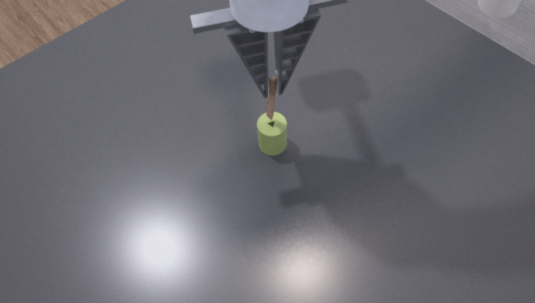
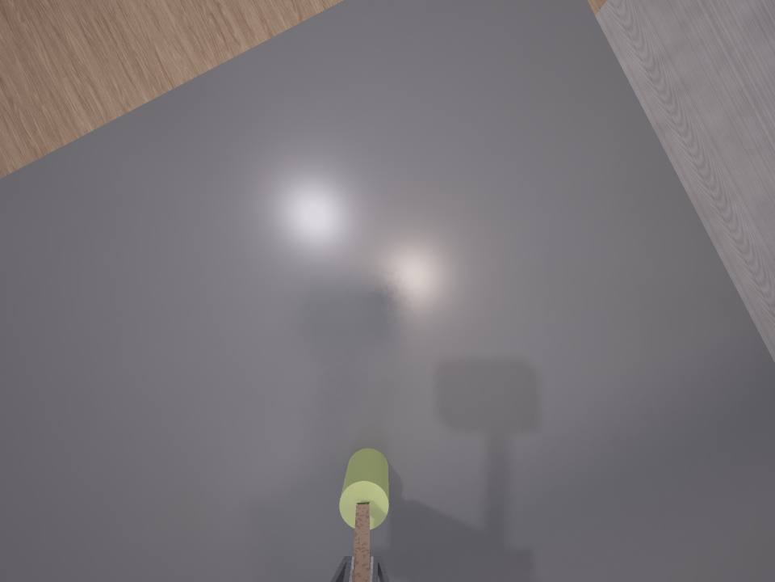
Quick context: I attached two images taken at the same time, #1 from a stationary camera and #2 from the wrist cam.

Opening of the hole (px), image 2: (363, 506)

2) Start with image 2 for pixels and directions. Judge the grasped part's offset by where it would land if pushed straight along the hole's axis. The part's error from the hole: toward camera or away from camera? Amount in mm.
Toward camera, 4 mm.

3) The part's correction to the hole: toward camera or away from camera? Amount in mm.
Away from camera, 4 mm.
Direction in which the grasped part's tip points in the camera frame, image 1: [-0.03, 0.54, 0.84]
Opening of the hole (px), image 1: (271, 123)
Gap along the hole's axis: 7 mm
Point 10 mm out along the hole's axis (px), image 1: (271, 117)
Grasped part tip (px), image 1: (270, 116)
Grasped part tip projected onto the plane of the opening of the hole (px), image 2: (363, 499)
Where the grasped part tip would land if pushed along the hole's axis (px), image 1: (270, 120)
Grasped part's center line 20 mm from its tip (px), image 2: (362, 538)

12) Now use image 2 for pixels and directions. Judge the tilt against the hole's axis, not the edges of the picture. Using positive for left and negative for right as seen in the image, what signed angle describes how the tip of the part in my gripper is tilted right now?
4°

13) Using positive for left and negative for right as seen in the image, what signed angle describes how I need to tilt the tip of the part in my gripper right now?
-4°
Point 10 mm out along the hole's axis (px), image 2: (362, 519)
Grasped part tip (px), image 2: (362, 508)

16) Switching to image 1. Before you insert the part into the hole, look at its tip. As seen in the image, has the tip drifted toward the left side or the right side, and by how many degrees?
The left side, 4 degrees

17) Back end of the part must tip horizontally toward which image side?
Left
